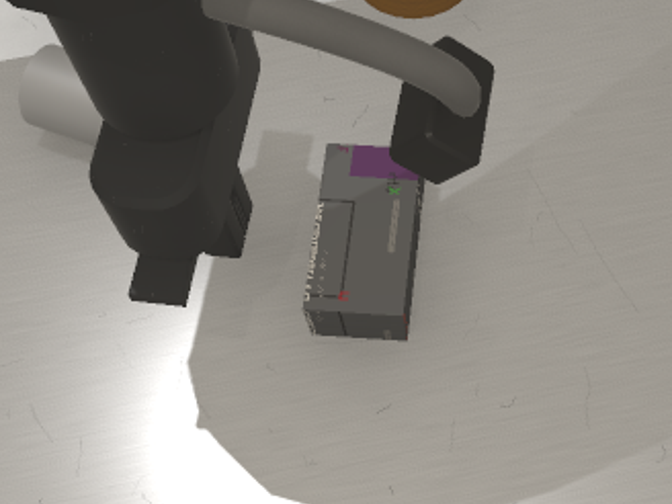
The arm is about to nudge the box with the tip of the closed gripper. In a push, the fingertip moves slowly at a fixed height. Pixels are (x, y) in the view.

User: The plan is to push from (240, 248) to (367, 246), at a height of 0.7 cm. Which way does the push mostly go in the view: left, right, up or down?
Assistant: right

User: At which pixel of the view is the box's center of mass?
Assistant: (366, 241)

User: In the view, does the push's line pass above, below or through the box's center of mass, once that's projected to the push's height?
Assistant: Through it

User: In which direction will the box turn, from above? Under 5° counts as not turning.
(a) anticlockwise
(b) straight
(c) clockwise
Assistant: b
